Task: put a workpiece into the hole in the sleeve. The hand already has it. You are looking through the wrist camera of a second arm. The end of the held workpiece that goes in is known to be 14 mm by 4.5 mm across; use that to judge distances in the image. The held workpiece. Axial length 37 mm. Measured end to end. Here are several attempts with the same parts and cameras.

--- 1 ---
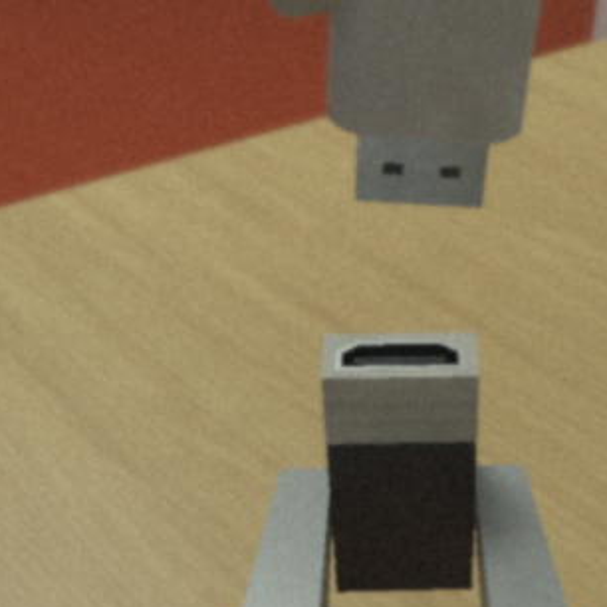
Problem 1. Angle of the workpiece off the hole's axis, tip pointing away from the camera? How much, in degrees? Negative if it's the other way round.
2
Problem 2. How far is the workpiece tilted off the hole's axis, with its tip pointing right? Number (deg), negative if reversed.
-5

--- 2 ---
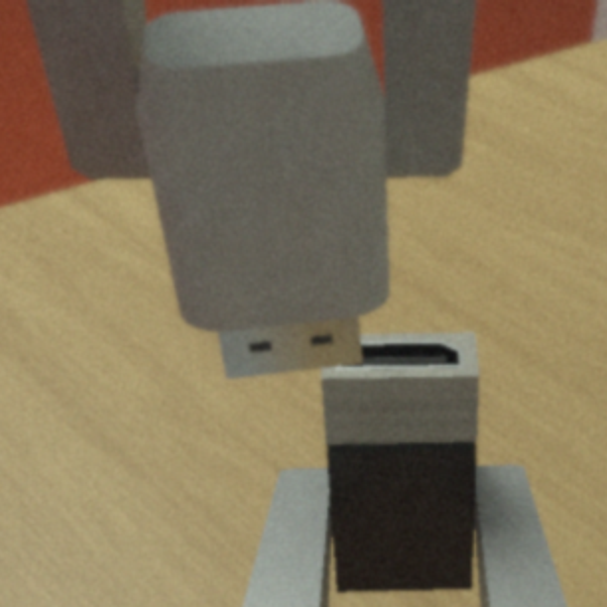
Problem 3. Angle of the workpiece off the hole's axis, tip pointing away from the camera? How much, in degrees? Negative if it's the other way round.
10
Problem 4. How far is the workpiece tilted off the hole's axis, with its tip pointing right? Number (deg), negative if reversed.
1

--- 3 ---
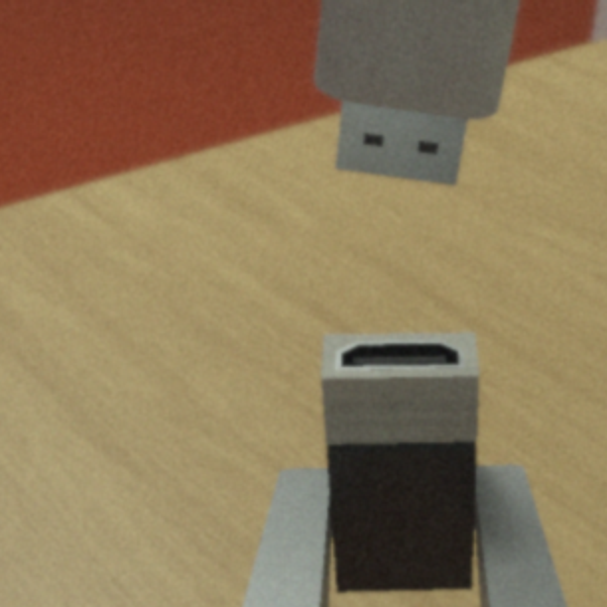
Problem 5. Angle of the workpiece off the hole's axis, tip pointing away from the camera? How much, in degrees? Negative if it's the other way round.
-2
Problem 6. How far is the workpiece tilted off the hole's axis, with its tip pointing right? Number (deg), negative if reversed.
-9

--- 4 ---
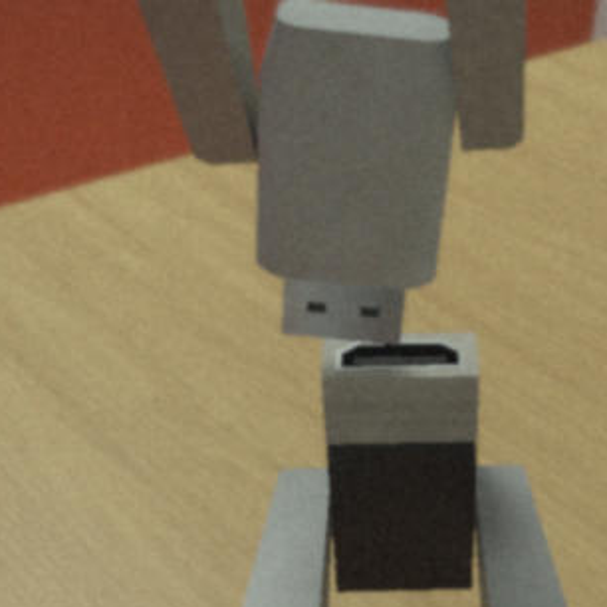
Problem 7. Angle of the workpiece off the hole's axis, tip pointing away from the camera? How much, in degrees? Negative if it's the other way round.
-1
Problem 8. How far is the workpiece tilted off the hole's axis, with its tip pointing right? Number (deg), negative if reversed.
-6

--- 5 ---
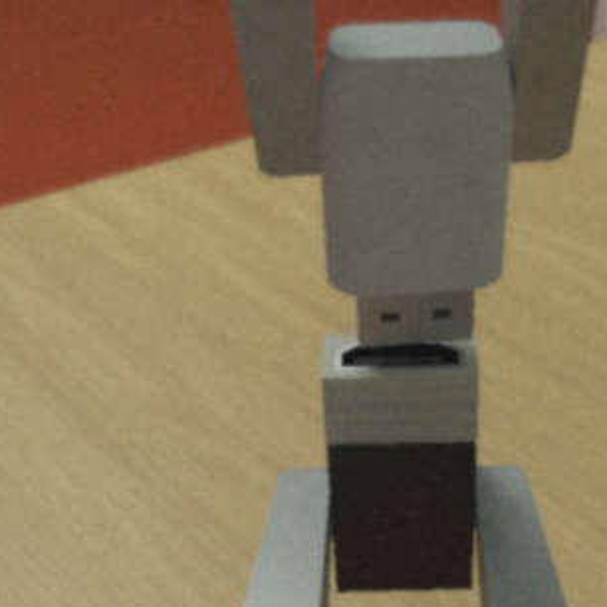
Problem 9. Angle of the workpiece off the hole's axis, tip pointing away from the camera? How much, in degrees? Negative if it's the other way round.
3
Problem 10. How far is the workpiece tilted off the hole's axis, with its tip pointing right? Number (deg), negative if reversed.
-1

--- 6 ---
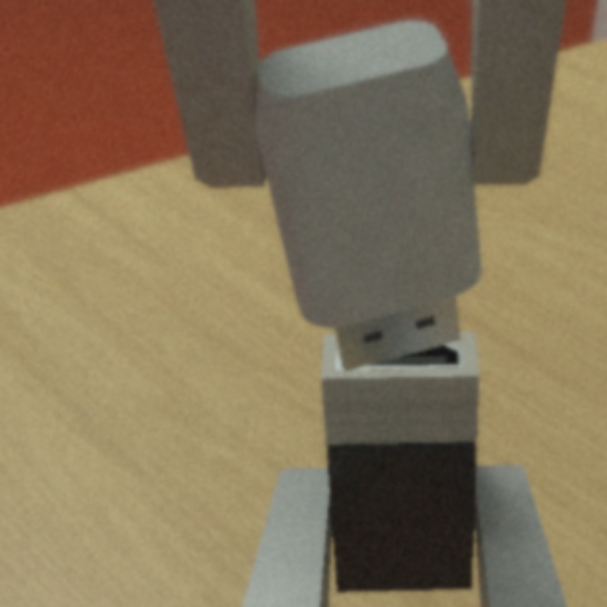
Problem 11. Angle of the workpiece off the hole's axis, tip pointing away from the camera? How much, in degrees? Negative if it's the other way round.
9
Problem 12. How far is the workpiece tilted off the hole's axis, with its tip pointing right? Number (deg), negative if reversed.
6

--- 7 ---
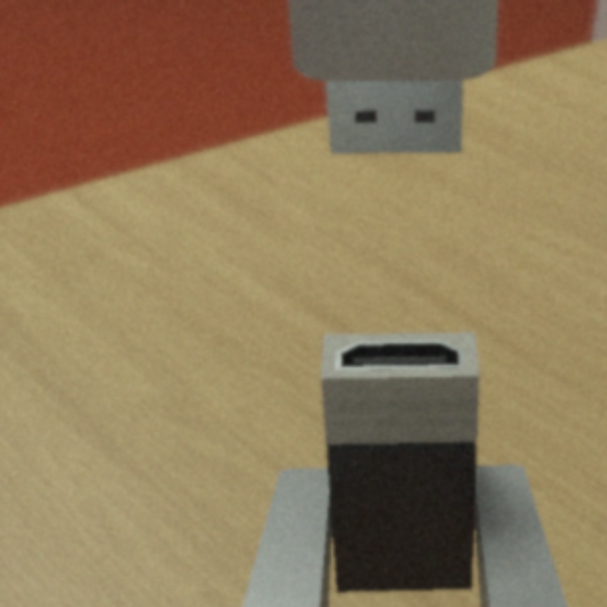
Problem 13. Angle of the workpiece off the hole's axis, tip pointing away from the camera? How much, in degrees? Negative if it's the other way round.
0
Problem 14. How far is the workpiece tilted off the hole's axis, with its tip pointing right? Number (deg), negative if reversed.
0

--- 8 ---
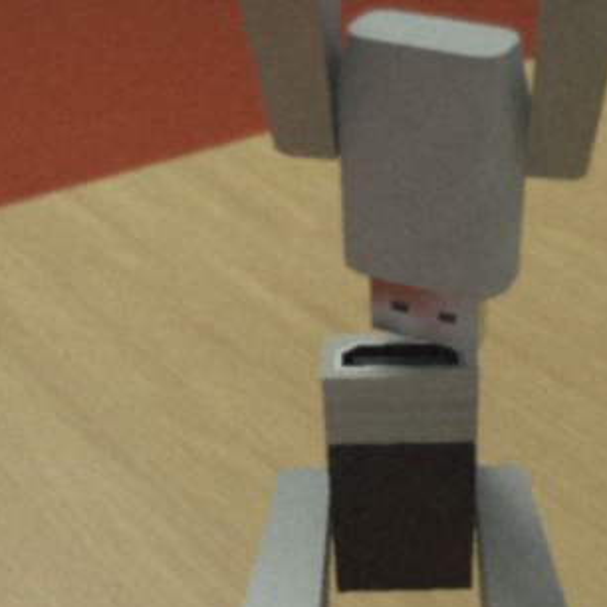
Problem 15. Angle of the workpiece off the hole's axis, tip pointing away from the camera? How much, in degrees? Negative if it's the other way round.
0
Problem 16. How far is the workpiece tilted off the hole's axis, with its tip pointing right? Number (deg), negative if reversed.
0
